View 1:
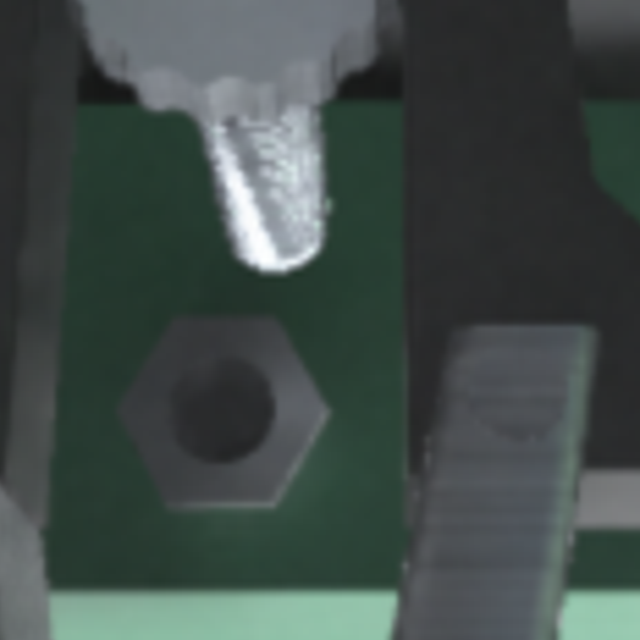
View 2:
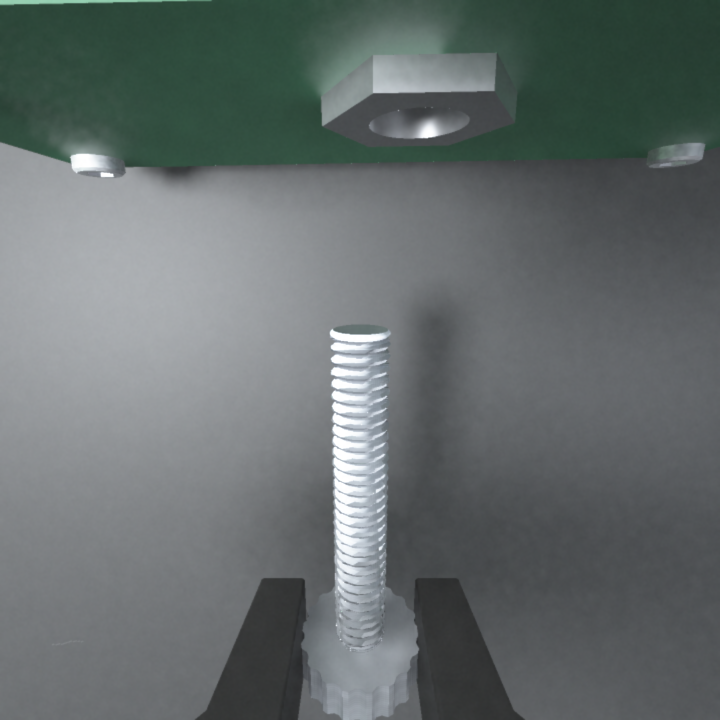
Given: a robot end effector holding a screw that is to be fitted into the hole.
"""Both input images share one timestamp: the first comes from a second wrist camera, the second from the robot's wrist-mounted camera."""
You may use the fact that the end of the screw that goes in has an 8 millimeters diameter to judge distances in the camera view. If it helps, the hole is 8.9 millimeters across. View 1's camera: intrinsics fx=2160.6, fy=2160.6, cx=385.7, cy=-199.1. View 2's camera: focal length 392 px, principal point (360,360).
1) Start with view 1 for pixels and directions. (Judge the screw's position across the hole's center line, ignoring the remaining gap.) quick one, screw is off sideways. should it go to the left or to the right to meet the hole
to the left
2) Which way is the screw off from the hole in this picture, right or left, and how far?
Right, 5.6 mm
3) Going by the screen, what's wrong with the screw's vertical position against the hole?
It's high
